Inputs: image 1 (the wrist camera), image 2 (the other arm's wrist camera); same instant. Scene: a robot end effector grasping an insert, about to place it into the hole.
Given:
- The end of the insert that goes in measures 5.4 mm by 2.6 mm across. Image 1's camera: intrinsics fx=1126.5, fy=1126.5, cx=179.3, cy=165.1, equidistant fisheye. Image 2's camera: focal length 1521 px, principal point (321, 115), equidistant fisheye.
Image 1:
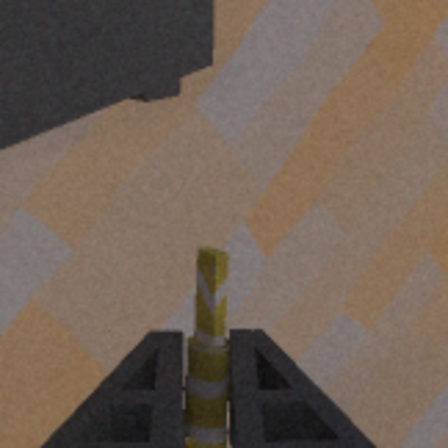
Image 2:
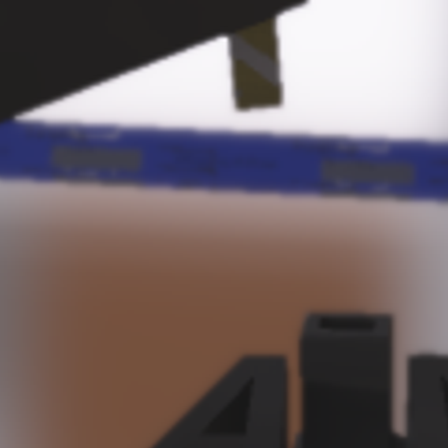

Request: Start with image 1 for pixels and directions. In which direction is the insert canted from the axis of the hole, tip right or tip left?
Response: right
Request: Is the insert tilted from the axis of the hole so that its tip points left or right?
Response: right
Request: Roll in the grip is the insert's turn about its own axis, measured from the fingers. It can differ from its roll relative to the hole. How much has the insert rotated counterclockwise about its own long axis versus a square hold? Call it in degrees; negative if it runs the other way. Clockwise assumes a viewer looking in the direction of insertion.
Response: -32
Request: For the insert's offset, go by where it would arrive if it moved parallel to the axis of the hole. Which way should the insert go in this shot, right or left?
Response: It should go left.
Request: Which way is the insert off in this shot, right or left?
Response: It's off to the right.
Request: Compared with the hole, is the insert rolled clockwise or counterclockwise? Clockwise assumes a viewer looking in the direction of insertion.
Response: counterclockwise
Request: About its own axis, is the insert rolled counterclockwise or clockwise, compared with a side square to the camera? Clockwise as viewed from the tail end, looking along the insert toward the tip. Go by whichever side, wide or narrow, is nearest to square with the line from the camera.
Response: clockwise
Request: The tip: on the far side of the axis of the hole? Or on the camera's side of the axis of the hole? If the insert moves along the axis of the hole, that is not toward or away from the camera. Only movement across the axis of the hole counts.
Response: camera's side
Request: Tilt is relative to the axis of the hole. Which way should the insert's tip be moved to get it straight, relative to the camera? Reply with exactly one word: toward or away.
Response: toward
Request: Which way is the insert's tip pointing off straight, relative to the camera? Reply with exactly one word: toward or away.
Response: away
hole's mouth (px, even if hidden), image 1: (141, 94)
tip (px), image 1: (213, 251)
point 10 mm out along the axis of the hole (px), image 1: (141, 160)
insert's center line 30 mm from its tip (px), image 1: (205, 437)
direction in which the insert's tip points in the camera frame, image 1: [0.03, -0.99, -0.17]
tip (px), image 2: (258, 105)
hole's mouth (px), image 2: (347, 323)
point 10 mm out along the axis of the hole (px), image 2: (347, 237)
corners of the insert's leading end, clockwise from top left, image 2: (232, 104), (282, 99), (285, 107), (234, 112)
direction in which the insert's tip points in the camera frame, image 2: [0.07, 0.93, 0.37]
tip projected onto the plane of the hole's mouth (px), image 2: (263, 302)
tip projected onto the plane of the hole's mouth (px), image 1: (213, 99)
